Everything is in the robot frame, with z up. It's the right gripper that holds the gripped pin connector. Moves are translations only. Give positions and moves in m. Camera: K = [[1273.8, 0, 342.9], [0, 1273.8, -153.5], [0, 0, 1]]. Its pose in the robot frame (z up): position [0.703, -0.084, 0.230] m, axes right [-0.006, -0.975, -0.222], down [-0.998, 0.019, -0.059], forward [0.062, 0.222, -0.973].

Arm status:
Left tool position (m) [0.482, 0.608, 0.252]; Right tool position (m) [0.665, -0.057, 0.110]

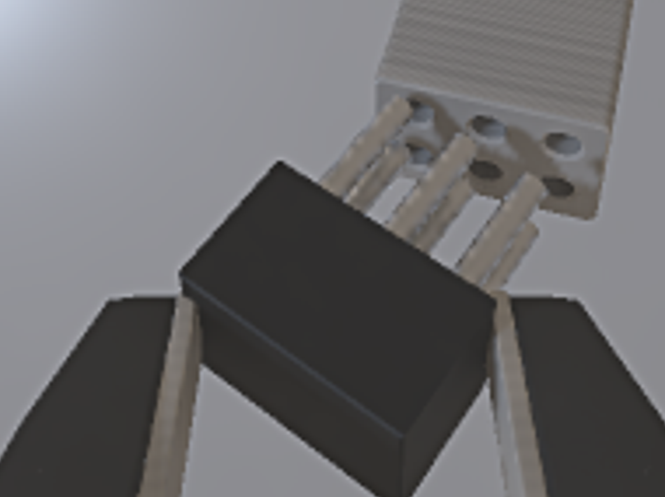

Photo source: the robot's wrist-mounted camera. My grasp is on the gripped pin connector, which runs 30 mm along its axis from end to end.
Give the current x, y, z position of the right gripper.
[0.665, -0.057, 0.110]
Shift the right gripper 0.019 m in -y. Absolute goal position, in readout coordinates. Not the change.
[0.665, -0.076, 0.110]
